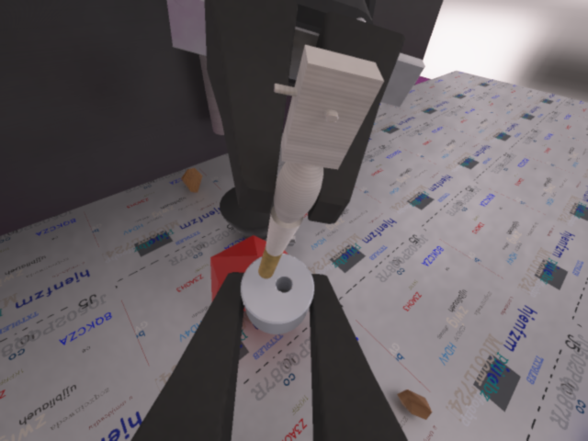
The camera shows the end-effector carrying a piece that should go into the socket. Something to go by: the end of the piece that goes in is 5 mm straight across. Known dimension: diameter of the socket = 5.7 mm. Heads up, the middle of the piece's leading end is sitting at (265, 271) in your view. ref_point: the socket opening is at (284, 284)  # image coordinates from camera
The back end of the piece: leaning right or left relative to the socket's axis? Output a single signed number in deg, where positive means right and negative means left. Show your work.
Tip at (265, 271)
50 mm back along its center line: (311, 149)
If it were straight, that would be at (258, 141)
The difference has a component of 53.3 px right
At about 6.3 px/mm, that's 53.3 / 6.3 = 8.5 mm
Its back end leans asin(8.5 / 50) = 10° that way, so its tip points left
So: 10
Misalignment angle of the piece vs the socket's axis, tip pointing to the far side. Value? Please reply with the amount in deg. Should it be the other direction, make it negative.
0
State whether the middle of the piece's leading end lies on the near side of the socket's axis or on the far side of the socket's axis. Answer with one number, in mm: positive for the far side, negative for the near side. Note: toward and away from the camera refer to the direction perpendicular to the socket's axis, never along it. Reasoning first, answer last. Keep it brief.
Tip at (265, 271), socket at (284, 284)
Gap along the axis ≈ 6.6 mm
Pushed straight in, it lands at (266, 279)
Its miss has a component of 4.6 px to the far side
Scale that way ≈ 2.84 px/mm
Offset = 4.6 / 2.84 = 1.6 mm
So: 1.6
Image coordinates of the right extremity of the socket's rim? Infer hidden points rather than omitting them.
(292, 284)
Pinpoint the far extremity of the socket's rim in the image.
(284, 276)
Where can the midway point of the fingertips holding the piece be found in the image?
(292, 207)
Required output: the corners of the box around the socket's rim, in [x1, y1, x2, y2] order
[275, 276, 292, 292]
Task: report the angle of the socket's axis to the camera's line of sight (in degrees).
21 degrees
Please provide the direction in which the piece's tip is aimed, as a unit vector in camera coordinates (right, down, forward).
[-0.24, 0.55, 0.80]
